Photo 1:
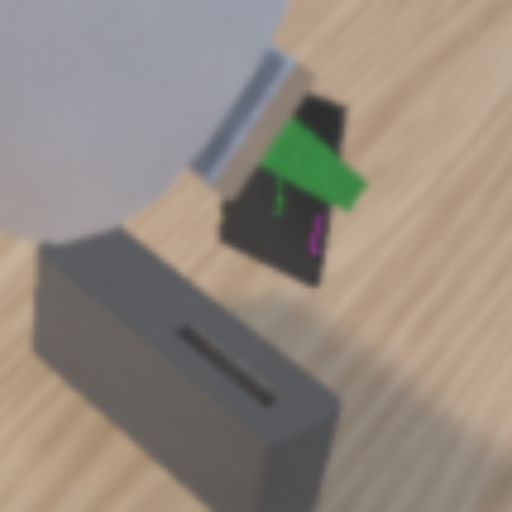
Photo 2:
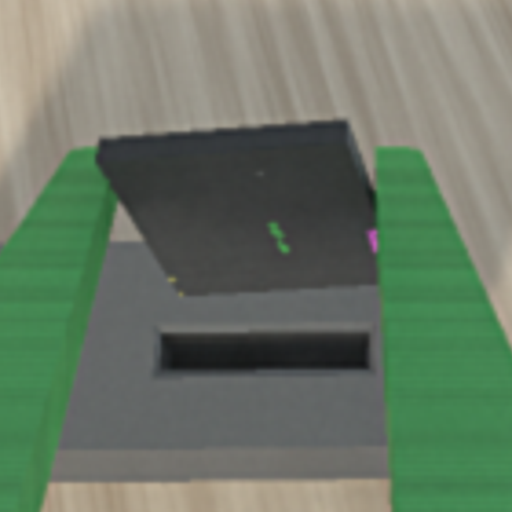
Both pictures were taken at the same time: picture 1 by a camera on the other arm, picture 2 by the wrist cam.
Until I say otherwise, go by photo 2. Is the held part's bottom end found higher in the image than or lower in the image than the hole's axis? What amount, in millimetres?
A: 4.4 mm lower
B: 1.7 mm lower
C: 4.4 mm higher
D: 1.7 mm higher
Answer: D
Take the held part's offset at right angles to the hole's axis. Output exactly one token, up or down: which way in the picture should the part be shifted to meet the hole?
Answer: down
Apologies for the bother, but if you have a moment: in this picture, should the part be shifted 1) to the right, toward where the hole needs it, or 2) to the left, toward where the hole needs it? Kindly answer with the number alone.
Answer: 2
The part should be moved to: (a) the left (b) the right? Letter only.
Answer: a
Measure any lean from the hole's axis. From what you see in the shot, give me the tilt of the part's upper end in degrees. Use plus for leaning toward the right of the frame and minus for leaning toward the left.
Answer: -10°
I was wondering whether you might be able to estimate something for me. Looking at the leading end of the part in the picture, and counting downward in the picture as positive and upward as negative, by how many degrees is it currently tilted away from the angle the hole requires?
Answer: +7°
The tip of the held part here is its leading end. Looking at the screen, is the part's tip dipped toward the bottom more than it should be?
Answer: Yes
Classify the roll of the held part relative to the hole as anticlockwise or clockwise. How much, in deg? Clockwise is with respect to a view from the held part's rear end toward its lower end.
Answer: 1 degree clockwise
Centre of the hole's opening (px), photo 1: (228, 364)
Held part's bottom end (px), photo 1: (267, 263)
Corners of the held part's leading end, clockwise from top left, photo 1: (217, 241), (225, 238), (320, 286), (312, 289)
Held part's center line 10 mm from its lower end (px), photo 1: (274, 210)
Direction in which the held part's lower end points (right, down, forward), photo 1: [-0.02, 0.80, 0.59]
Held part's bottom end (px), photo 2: (289, 279)
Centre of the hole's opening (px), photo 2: (265, 349)
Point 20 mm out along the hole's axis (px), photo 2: (258, 310)
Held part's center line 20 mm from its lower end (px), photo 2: (248, 197)
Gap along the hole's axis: 25.5 mm
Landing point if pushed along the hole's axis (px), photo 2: (294, 331)
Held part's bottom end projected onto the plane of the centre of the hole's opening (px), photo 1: (246, 370)
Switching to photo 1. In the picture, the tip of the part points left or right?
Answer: right
